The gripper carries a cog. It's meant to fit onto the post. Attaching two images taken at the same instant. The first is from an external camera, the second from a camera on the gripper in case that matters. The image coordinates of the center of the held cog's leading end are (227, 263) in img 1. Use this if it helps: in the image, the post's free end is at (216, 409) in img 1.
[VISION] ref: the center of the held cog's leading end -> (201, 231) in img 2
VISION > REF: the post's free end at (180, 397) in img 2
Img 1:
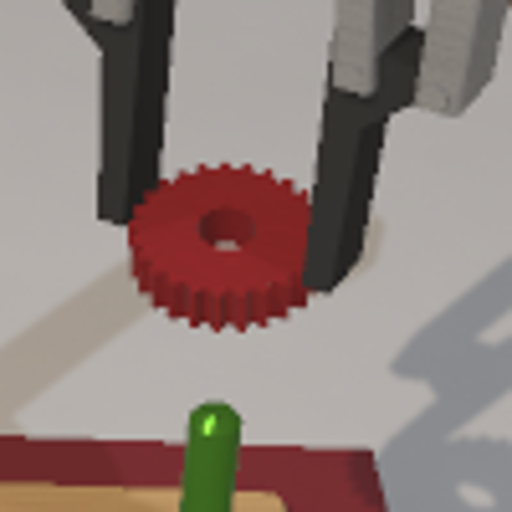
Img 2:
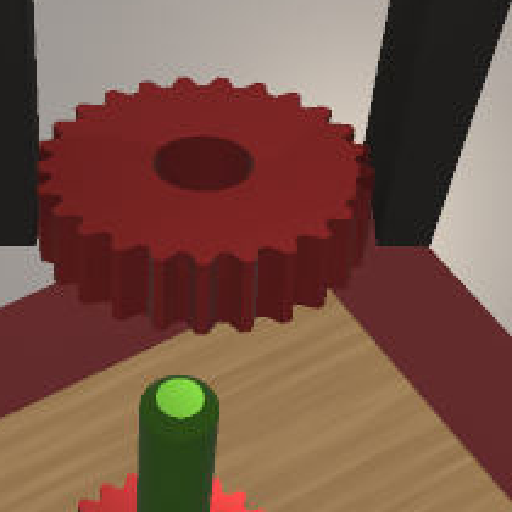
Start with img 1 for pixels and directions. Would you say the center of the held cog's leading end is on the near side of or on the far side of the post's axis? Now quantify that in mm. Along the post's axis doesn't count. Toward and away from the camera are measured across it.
far side, 1 mm
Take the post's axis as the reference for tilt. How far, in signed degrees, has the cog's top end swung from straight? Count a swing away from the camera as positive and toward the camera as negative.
-13°
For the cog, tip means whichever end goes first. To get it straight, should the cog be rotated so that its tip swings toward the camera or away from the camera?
Toward the camera
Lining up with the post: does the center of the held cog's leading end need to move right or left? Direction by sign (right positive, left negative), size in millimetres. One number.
1
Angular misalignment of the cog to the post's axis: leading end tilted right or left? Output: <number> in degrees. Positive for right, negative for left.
4
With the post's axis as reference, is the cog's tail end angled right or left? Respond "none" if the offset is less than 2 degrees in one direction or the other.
left
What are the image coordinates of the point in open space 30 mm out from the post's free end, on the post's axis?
(231, 269)
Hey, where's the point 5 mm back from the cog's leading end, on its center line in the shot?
(227, 242)
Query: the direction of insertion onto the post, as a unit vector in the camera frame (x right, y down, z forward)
[-0.05, 0.91, 0.40]
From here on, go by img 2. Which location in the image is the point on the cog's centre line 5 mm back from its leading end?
(202, 191)
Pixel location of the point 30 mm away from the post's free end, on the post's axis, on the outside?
(190, 235)
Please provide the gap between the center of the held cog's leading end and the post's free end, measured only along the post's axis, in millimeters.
31 mm
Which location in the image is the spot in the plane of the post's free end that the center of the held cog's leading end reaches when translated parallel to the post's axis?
(188, 399)
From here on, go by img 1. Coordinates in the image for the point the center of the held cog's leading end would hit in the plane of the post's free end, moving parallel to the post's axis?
(211, 407)
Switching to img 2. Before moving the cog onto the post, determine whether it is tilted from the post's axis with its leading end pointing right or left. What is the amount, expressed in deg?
right, 2 degrees
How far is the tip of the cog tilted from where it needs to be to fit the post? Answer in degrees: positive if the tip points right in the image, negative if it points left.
+2°
